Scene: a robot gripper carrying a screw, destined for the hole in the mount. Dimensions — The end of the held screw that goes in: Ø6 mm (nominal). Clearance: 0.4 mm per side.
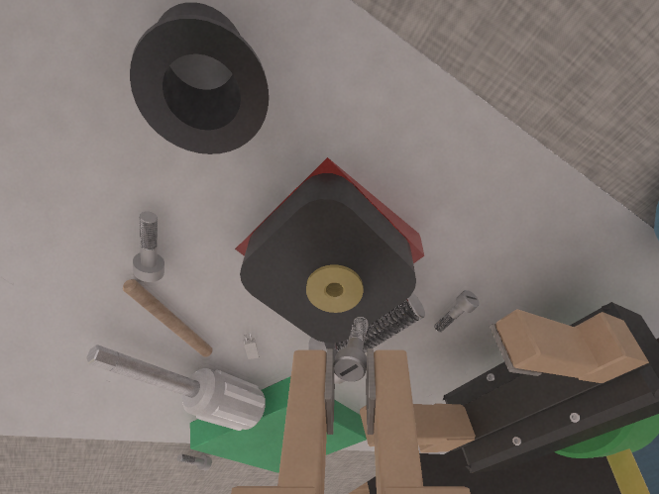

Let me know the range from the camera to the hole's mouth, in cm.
17.2 cm
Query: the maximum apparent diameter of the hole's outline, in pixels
18
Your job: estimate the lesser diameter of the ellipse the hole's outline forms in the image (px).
14
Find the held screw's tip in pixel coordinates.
(361, 322)
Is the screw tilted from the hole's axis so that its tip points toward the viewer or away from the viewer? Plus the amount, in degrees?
7 degrees away
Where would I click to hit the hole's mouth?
(334, 291)
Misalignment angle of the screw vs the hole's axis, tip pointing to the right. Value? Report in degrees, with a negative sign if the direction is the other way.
10
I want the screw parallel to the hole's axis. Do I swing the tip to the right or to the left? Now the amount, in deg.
10 degrees left
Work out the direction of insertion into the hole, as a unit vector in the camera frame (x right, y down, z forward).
[0.01, -0.71, 0.70]
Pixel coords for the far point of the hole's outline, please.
(334, 298)
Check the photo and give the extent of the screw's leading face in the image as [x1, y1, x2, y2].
[353, 316, 368, 328]
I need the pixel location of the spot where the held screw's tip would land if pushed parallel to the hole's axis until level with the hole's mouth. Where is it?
(360, 310)
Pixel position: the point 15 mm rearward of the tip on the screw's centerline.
(355, 346)
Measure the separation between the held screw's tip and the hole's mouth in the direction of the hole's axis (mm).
7
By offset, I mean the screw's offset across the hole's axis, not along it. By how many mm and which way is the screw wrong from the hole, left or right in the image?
10 mm right
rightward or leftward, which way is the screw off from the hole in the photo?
rightward
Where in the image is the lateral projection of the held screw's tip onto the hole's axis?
(334, 303)
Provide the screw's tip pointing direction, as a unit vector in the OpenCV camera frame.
[0.17, -0.61, 0.77]
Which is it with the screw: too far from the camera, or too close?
Too far from the camera, 10 mm.
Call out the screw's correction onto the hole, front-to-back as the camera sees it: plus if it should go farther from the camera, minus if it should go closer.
-10 mm
